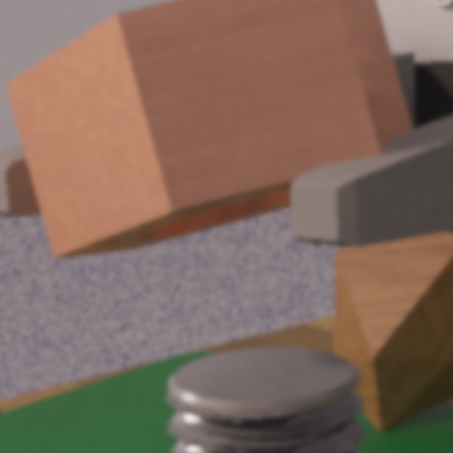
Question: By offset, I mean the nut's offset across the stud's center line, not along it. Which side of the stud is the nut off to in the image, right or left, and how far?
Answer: Left, 1.4 mm

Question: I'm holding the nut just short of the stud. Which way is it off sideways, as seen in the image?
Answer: Left.

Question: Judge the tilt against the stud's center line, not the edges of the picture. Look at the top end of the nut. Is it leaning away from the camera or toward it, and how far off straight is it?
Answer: Away from the camera, 14 degrees

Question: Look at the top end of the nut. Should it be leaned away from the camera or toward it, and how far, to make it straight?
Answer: Toward the camera, 14 degrees

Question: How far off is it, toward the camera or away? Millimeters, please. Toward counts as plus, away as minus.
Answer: +1.8 mm

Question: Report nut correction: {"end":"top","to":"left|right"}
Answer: {"end":"top","to":"right"}

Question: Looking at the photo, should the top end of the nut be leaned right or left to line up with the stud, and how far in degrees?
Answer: Right, 12°
